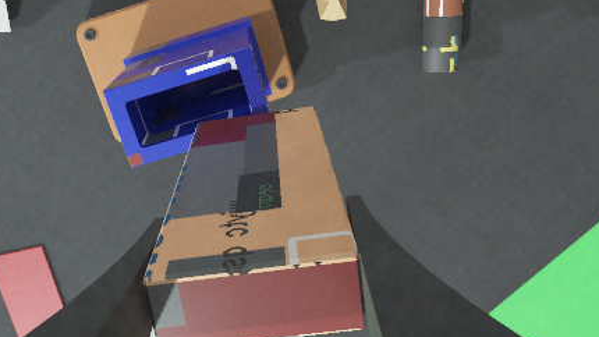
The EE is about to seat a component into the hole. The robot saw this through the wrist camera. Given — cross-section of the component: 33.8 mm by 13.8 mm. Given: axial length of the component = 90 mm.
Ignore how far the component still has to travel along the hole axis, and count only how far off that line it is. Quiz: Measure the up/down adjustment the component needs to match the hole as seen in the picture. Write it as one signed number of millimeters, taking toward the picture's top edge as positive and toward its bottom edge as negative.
+7.6 mm

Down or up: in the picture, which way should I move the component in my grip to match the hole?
up

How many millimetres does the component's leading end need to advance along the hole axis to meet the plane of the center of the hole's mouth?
Unclear from nearly end-on: about 0 to 18 mm. A side view would help.

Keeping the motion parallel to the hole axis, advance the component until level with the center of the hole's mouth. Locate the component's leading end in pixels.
(258, 134)

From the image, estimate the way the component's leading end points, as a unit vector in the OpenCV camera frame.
[0.04, -0.33, 0.94]

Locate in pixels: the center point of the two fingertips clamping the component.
(258, 224)

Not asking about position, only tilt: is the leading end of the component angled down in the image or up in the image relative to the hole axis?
Up

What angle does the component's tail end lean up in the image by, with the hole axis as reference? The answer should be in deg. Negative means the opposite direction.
-1.5

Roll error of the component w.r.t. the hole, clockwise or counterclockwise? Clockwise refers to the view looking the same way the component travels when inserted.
Clockwise

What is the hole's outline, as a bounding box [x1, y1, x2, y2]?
[123, 67, 253, 149]

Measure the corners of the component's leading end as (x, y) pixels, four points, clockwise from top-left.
(199, 124), (312, 107), (317, 149), (206, 164)

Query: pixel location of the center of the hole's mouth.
(188, 109)

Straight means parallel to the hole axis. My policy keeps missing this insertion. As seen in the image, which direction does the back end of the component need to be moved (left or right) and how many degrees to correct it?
Right, 2.4 degrees

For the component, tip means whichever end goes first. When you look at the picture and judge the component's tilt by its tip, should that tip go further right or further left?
The tip should go further left.

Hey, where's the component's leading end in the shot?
(258, 136)

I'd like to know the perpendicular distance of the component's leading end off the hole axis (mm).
21.5
